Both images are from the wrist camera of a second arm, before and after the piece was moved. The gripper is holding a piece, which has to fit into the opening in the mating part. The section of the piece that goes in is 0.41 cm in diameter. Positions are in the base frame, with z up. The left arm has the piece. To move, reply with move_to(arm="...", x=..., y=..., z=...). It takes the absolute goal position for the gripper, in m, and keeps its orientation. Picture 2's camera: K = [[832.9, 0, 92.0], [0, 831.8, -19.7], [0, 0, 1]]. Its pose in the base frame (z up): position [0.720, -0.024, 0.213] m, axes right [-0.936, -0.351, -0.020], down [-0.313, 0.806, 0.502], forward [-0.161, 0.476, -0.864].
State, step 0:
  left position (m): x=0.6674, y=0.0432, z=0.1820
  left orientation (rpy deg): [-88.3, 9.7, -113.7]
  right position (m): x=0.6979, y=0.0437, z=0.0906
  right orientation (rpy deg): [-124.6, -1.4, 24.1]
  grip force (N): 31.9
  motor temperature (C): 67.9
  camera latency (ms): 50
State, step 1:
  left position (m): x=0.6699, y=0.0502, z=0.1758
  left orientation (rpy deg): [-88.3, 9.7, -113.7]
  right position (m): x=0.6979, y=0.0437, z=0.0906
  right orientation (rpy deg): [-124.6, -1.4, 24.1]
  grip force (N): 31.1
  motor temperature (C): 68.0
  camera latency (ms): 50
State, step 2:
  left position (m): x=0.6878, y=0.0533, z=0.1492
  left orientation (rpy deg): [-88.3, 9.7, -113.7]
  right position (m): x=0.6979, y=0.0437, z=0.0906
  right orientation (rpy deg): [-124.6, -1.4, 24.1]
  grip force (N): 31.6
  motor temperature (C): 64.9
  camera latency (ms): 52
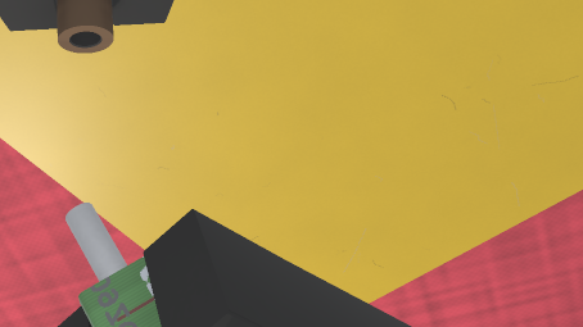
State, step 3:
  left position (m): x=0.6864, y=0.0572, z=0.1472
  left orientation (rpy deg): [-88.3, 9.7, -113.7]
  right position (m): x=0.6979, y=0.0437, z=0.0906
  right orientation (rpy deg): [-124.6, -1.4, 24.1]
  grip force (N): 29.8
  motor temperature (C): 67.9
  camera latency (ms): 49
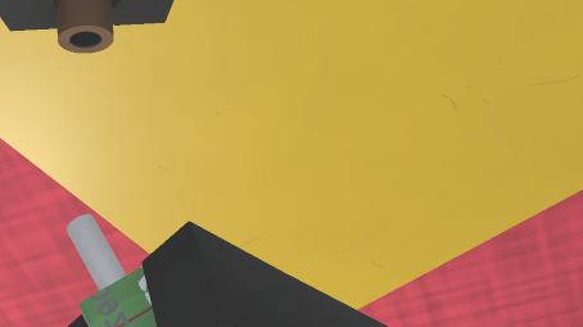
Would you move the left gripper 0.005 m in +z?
move_to(arm="left", x=0.6864, y=0.0572, z=0.1522)
